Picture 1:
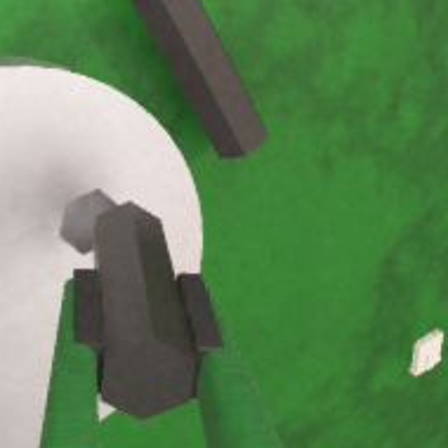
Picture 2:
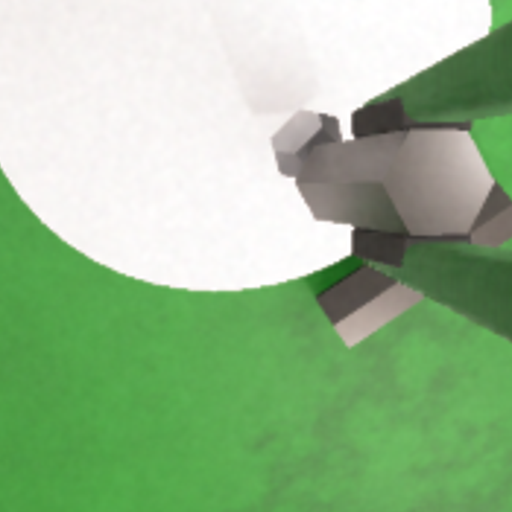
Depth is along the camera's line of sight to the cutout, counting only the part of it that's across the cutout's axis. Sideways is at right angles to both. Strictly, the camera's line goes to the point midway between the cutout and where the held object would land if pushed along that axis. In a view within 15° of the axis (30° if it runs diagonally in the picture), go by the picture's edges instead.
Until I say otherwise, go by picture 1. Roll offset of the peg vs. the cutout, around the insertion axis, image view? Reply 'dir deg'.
ccw 11
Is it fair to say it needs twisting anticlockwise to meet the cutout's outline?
No
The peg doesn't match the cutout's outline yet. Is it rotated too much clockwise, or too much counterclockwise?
It's rotated too much counterclockwise.
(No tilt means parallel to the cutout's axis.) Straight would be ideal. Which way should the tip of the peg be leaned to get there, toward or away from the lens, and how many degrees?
Toward the lens, 15°
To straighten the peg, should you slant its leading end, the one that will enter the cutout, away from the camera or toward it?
toward
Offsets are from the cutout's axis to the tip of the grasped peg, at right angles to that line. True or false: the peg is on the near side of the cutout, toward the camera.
False
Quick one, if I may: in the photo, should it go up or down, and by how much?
Down, 4 mm
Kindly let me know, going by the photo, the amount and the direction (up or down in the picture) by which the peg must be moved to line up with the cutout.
Down, 4 mm
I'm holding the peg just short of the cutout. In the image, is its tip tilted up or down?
Up
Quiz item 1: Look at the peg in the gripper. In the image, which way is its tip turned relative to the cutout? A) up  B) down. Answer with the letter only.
A
